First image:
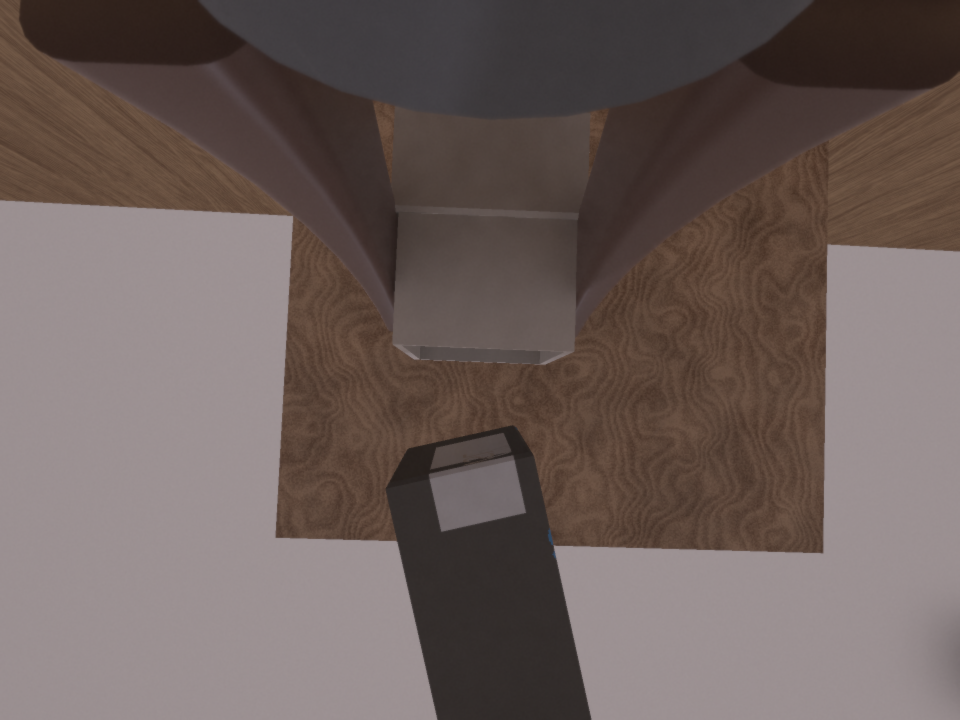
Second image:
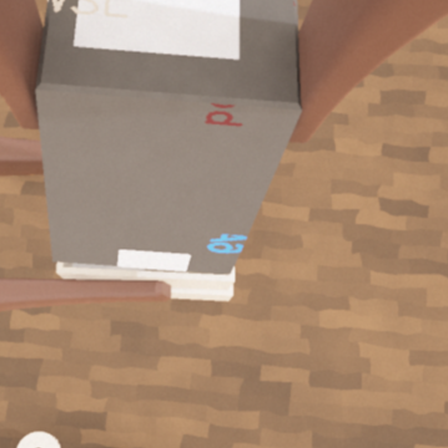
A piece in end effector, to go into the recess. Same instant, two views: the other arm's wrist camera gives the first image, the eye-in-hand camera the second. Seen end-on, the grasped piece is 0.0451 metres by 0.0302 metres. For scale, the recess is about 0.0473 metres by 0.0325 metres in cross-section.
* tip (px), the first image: (459,449)
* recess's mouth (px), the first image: (481,356)
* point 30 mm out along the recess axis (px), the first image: (476,485)
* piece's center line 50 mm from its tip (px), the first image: (505,657)
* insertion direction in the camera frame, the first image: [0.04, -1.00, 0.06]
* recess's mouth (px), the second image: (148,215)
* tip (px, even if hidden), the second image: (144,215)
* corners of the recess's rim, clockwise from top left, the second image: (71,157), (232,164), (228,275), (62,267)
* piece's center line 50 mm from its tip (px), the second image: (160,113)
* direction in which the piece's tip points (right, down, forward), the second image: [-0.07, 0.46, 0.89]
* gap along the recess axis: 22.0 mm
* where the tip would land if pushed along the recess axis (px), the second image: (147,229)
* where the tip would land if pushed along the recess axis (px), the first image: (463,355)
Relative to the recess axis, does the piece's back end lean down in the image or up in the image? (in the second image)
up
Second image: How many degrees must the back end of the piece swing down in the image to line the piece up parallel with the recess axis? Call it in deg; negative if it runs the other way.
14.4
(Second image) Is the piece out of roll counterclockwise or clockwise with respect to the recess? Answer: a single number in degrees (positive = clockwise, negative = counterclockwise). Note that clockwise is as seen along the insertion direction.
0.0
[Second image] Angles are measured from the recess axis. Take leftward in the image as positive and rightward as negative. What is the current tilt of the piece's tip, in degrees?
5.4°
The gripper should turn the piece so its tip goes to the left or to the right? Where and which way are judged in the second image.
So the tip goes to the right.
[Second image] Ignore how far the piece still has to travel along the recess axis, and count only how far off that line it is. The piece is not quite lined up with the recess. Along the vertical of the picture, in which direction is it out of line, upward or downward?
Downward
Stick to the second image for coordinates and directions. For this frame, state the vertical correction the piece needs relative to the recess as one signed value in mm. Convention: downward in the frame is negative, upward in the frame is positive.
+4.1 mm
